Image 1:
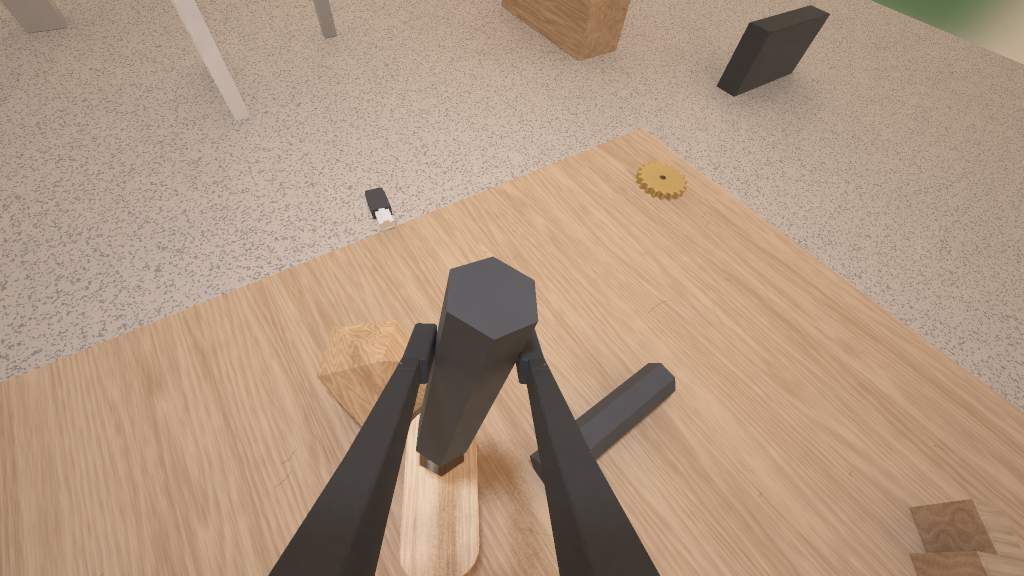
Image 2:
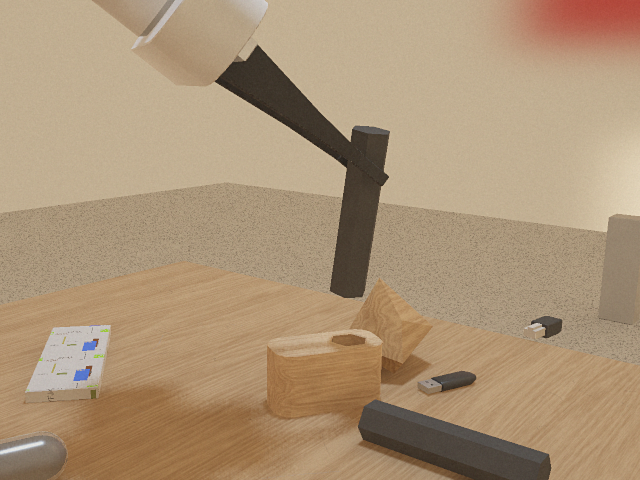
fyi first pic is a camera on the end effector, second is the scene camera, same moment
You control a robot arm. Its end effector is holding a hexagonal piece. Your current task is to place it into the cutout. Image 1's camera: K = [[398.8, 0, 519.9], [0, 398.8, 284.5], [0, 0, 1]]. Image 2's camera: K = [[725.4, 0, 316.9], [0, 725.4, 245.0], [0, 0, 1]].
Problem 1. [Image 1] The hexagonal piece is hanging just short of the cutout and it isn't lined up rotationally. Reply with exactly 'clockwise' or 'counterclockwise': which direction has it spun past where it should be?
clockwise
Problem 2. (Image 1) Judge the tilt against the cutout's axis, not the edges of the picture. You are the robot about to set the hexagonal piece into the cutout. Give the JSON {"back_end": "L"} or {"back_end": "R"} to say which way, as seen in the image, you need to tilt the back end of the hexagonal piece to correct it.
{"back_end": "L"}
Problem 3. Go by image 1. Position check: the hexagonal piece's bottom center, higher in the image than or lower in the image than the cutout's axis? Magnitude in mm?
2.6 mm lower
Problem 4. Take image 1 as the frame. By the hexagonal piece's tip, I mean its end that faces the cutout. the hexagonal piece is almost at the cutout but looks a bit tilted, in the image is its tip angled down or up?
its tip is angled down.
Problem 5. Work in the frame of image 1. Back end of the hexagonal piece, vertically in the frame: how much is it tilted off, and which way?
3°, up
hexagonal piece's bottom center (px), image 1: (442, 436)
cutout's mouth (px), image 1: (441, 449)
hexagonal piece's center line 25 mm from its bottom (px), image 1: (449, 416)
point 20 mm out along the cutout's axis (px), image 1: (439, 439)
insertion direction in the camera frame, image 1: [-0.11, 0.57, 0.81]
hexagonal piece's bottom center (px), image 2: (347, 290)
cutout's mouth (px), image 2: (348, 339)
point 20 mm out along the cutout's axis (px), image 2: (349, 310)
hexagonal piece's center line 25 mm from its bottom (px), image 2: (352, 255)
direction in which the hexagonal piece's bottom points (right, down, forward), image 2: [-0.12, 0.93, 0.34]
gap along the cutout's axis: 34.2 mm
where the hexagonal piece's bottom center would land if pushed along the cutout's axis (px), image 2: (346, 340)
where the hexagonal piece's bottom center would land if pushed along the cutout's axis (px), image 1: (445, 454)
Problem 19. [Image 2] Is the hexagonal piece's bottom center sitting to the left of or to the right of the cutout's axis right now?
left
